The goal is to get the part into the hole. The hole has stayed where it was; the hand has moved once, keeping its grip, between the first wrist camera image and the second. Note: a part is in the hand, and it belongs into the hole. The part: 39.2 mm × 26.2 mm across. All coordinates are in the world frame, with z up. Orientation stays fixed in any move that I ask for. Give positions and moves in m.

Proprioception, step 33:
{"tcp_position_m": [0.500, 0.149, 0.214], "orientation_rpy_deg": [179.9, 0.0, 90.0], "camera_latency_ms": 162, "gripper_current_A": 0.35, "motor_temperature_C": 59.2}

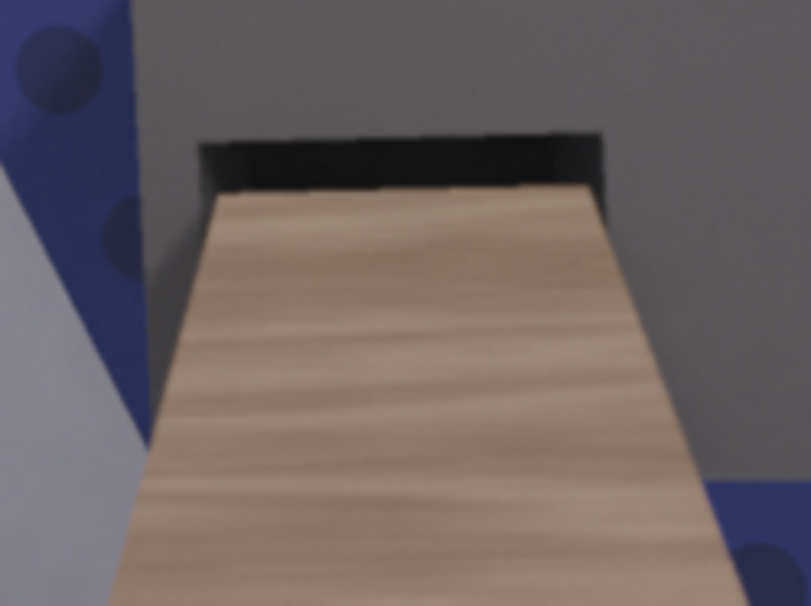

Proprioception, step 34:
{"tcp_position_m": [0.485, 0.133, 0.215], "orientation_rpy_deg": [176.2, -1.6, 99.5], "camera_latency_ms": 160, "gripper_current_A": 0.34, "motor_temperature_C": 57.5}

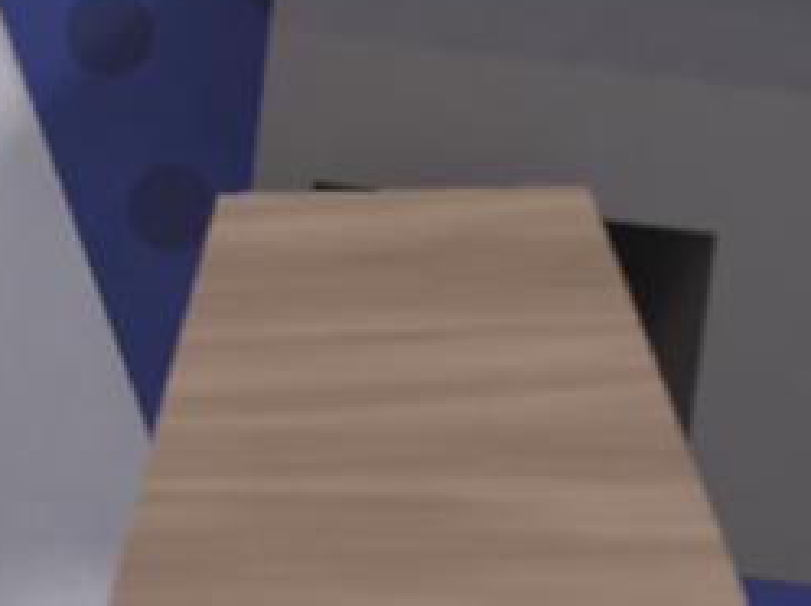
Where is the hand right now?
[0.485, 0.133, 0.215]
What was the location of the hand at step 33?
[0.500, 0.149, 0.214]
